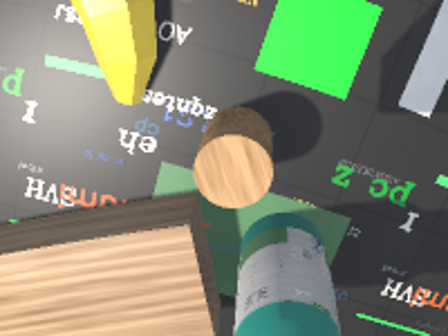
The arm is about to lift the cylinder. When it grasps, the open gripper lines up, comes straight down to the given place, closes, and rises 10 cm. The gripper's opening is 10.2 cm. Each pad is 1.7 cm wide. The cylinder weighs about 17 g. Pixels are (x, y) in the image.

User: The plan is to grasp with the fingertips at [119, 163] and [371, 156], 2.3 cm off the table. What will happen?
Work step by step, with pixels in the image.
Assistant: Way in: clear.
The fingers overlap it by 1.7 cm from their tips.
Width at the pads: 2.9 cm
Once gripped, the pads press on it head-on.
Weight: about 17 g
Center of mass: [235, 154], 0.0 cm horizontally from the middle of where it's gripped
The pads can hold that.
Answer: It's held firmly, and lifts cleanly.
